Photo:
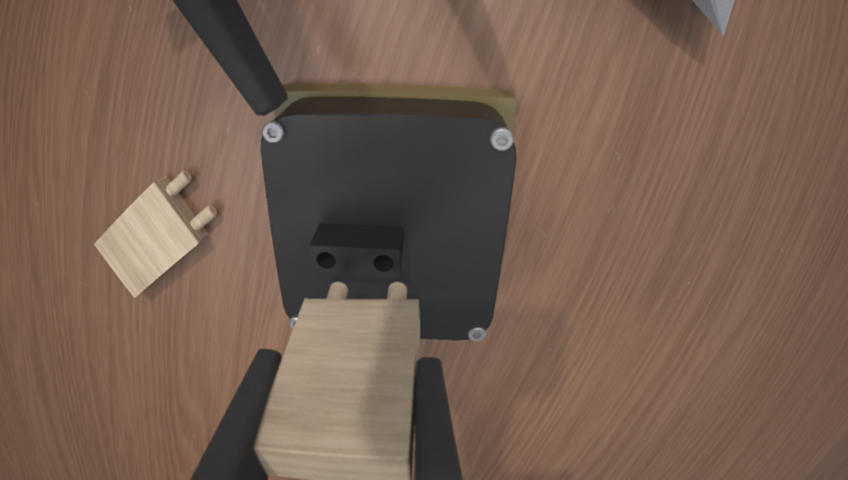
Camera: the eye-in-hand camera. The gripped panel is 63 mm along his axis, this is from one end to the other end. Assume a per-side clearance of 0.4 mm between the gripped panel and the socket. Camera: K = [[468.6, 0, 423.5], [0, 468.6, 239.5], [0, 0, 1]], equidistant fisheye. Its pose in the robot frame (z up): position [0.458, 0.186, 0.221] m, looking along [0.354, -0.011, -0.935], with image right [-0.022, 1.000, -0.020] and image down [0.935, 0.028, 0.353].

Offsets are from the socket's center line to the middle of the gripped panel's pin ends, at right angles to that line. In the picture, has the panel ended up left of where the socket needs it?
No
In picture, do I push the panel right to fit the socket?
No
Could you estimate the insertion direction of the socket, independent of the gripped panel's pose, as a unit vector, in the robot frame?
[-0.18, 0.00, -0.98]
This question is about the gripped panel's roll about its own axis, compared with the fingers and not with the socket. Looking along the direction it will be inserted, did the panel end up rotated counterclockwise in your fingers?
Yes
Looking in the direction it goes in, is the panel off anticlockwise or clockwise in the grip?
anticlockwise
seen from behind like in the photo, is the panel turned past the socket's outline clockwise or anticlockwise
anticlockwise
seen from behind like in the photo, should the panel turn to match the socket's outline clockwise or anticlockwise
clockwise
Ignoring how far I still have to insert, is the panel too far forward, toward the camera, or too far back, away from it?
It's too far back.
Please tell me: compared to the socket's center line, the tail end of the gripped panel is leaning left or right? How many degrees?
left, 0.3 degrees
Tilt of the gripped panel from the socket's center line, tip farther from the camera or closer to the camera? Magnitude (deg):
farther, 0.4 degrees
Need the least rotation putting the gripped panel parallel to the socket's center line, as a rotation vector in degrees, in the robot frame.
[0, 0, 0]
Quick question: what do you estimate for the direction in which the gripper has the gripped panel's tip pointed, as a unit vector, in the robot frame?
[-0.18, 0.01, -0.98]
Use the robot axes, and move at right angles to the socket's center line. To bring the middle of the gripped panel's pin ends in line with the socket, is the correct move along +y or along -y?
-y
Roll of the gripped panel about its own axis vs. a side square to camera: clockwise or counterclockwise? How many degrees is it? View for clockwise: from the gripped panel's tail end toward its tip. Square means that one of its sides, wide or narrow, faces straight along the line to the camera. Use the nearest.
counterclockwise, 15.3 degrees
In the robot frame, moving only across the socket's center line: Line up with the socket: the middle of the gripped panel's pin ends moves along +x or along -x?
-x
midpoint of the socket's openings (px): (354, 261)
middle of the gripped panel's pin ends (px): (368, 288)
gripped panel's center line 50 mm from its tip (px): (340, 421)
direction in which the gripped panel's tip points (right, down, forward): [0.03, -0.51, 0.86]
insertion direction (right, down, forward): [0.03, -0.52, 0.85]
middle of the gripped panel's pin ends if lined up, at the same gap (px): (351, 273)
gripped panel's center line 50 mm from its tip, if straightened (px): (342, 422)
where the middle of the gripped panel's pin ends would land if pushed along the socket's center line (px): (370, 276)
